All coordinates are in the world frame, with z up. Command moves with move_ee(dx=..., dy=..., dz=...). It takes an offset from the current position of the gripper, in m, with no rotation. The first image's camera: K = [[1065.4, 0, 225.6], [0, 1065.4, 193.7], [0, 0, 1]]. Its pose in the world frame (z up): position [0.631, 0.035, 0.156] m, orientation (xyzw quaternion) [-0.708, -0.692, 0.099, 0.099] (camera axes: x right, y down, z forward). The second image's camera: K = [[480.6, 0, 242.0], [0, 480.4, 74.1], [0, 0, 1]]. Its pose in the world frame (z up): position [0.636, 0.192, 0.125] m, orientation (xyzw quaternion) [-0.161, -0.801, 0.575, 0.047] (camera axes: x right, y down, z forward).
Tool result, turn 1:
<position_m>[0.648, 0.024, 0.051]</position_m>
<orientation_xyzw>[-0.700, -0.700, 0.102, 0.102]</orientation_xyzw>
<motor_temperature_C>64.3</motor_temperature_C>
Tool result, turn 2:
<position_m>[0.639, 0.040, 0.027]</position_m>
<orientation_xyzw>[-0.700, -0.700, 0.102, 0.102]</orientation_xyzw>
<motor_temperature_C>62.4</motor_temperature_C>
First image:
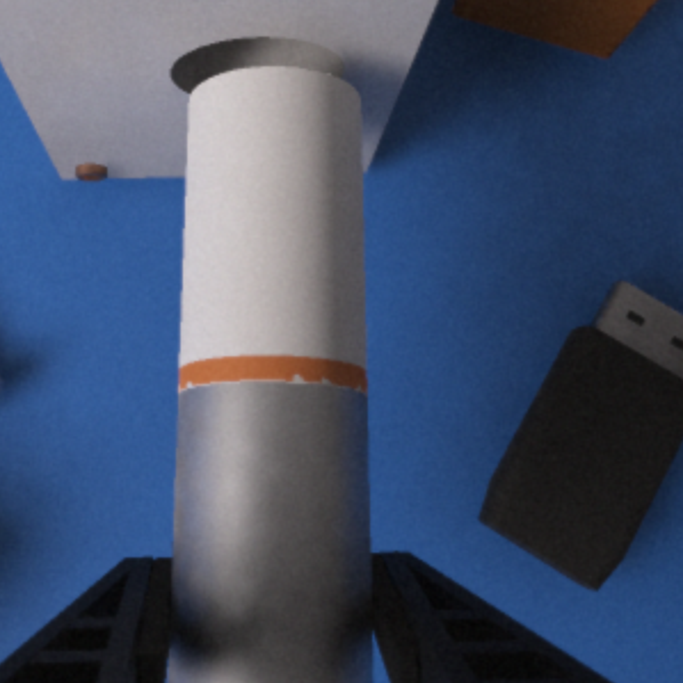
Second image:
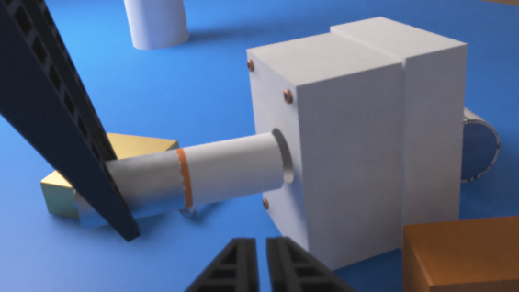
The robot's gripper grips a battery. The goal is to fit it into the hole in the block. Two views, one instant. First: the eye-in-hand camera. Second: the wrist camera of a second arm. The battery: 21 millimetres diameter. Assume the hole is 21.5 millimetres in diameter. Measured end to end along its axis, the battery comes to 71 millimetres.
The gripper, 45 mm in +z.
move_ee(dx=0.000, dy=0.000, dz=0.045)
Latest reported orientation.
[-0.700, -0.700, 0.102, 0.102]
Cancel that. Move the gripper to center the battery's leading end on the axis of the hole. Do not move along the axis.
move_ee(dx=0.000, dy=-0.002, dz=0.000)
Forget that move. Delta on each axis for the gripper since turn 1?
[-0.009, 0.016, -0.024]
